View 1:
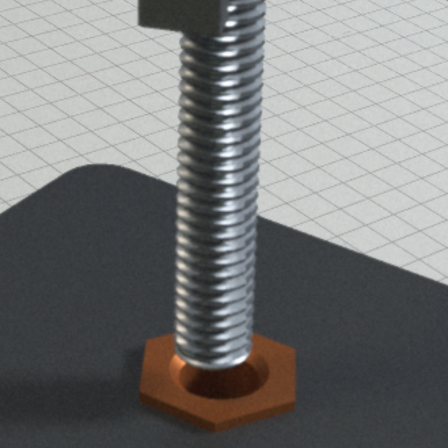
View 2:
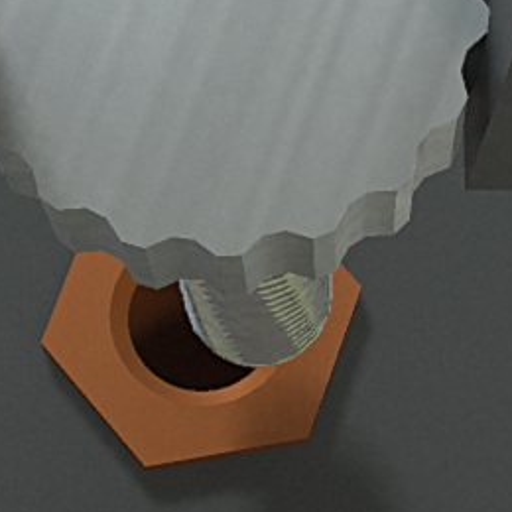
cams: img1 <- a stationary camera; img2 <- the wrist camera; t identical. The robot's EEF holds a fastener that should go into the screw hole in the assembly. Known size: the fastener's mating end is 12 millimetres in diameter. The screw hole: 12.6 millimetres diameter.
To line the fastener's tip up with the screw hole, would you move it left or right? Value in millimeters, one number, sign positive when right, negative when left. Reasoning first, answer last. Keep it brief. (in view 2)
Bottom at (259, 298), screw hole at (201, 314)
Gap along the axis ≈ 6.8 mm
Pushed straight in, it lands at (257, 318)
Its miss has a component of 55.8 px right
Scale that way ≈ 11.89 px/mm
Offset = 55.8 / 11.89 = 4.7 mm
So: -4.7

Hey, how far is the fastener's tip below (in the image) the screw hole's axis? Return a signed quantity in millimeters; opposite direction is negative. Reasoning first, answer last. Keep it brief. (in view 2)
Bottom at (259, 298), screw hole at (201, 314)
Gap along the axis ≈ 6.8 mm
Pushed straight in, it lands at (257, 318)
Its miss has a component of 3.9 px down in the image
Scale that way ≈ 11.57 px/mm
Offset = 3.9 / 11.57 = 0.3 mm
So: 0.3

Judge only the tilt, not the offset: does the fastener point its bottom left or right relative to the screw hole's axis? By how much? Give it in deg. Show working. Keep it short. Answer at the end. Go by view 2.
Bottom at (259, 298)
50 mm back along its center line: (234, 120)
If it were straight, that would be at (272, 97)
The difference has a component of 38.0 px left
At about 16.09 px/mm, that's 38.0 / 16.09 = 2.4 mm
Its tail end leans asin(2.4 / 50) = 3° that way, so its bottom points right
So: right, 3°

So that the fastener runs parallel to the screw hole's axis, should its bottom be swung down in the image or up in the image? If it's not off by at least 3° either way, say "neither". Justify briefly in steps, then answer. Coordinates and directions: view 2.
Bottom at (259, 298)
50 mm back along its center line: (234, 120)
If it were straight, that would be at (272, 97)
The difference has a component of 22.9 px down in the image
At about 15.23 px/mm, that's 22.9 / 15.23 = 1.5 mm
Its tail end leans asin(1.5 / 50) = 2° that way, so its bottom points up in the image
So: neither
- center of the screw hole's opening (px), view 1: (219, 369)
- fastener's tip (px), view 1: (212, 350)
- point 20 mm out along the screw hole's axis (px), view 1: (225, 261)
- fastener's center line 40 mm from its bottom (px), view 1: (220, 107)
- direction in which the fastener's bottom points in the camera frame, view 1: [-0.07, 0.86, 0.50]
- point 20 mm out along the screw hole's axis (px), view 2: (200, 250)
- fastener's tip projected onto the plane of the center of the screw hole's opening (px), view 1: (210, 386)
